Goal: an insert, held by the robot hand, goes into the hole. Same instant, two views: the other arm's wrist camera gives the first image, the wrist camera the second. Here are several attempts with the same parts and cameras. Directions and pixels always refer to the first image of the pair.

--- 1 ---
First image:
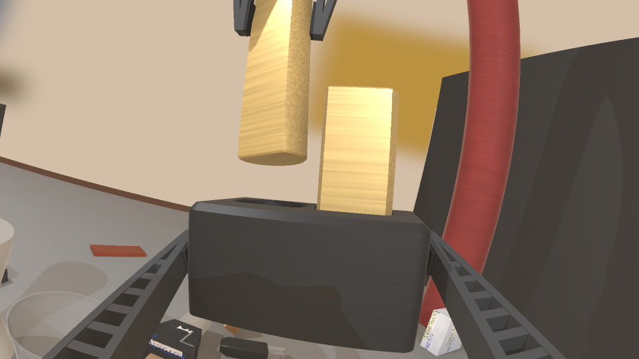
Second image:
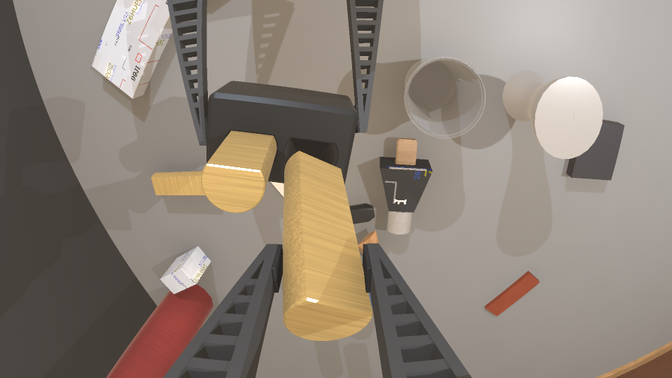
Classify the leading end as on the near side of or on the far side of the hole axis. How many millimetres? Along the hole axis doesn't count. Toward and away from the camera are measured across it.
1.8 mm to the far side
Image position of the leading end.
(271, 159)
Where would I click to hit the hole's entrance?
(270, 203)
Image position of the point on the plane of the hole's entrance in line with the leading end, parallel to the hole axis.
(268, 202)

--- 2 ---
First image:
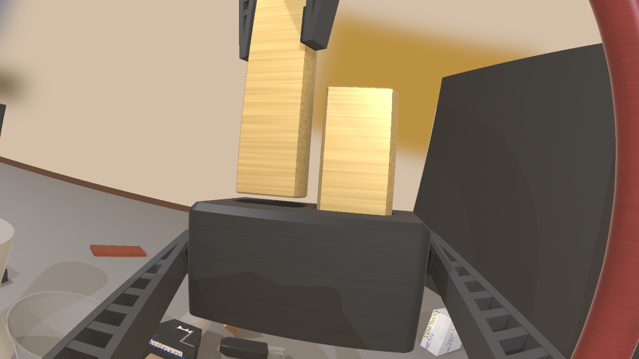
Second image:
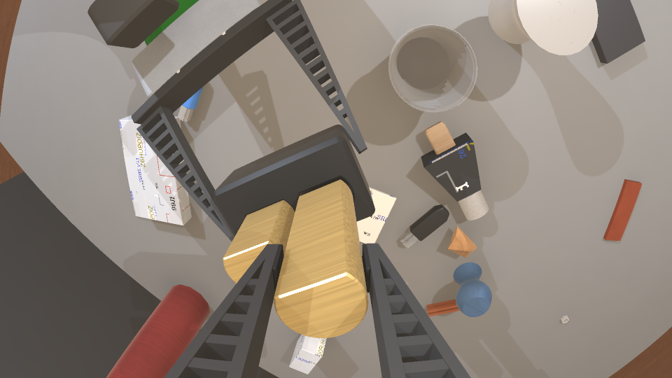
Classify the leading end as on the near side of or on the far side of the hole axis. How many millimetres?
0.0 mm
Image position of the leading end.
(271, 194)
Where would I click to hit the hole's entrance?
(270, 203)
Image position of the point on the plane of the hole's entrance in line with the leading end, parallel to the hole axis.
(270, 203)

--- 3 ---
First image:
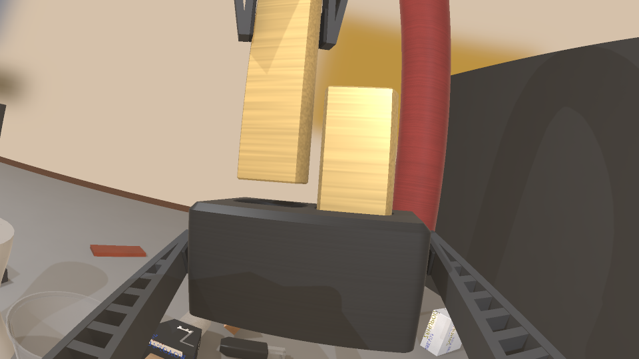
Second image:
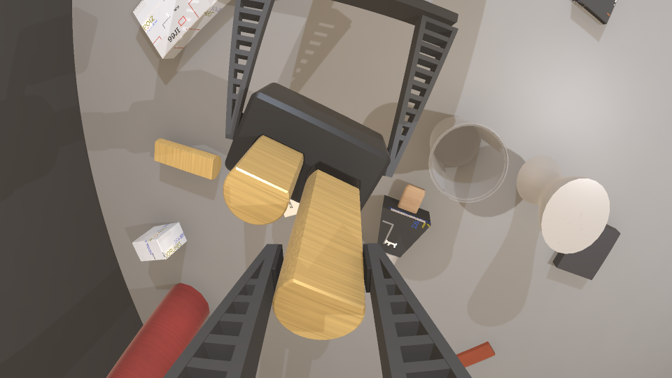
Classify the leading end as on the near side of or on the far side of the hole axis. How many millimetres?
0.1 mm to the far side
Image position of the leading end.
(272, 181)
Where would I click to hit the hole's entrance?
(270, 203)
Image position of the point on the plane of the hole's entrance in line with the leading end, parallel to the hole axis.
(271, 203)
